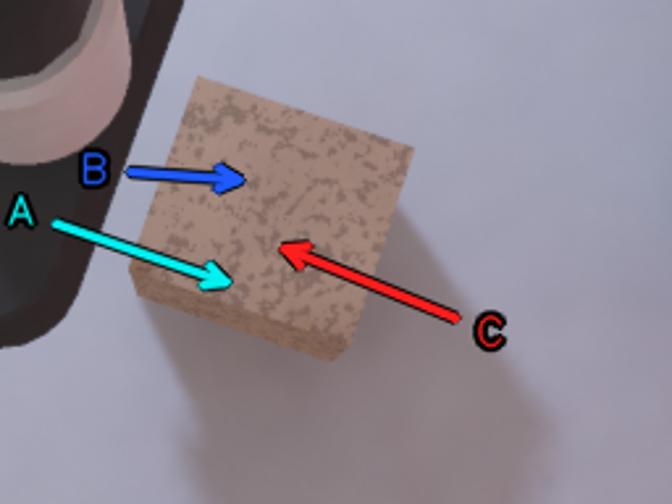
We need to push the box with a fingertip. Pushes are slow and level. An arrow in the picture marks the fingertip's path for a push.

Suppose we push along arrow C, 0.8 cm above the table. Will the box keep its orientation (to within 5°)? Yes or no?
Yes

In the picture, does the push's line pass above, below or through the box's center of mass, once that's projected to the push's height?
Through it

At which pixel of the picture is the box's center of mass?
(267, 226)

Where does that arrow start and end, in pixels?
From (455, 317) to (284, 248)
